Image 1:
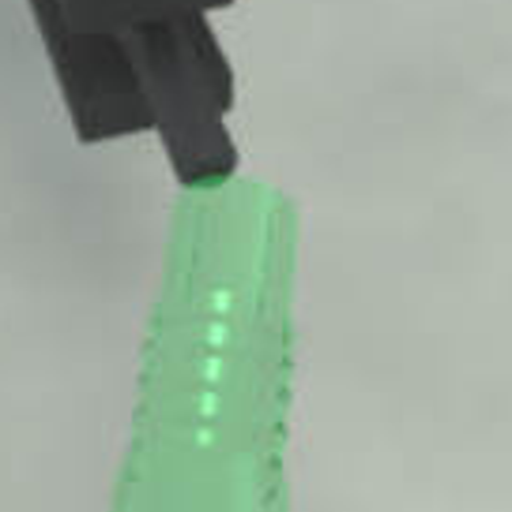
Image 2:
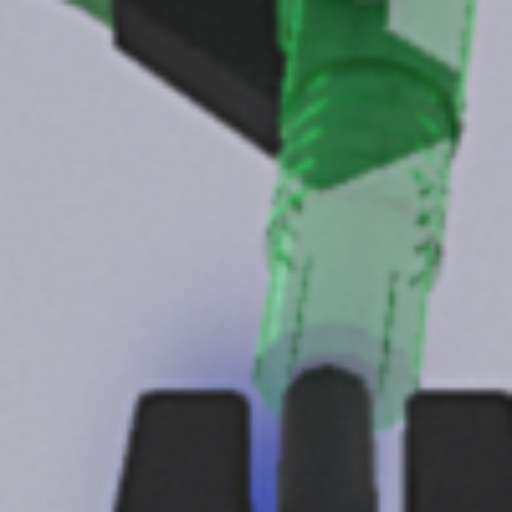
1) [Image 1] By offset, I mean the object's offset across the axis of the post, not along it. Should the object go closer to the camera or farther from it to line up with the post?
Closer
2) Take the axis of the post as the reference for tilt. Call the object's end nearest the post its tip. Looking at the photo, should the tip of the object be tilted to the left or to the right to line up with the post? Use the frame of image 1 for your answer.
To the left.
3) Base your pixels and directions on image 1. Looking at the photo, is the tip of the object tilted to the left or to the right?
To the right.
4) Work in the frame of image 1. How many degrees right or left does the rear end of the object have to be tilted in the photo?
24° right.
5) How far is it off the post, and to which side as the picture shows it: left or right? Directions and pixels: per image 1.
0.8 mm to the right
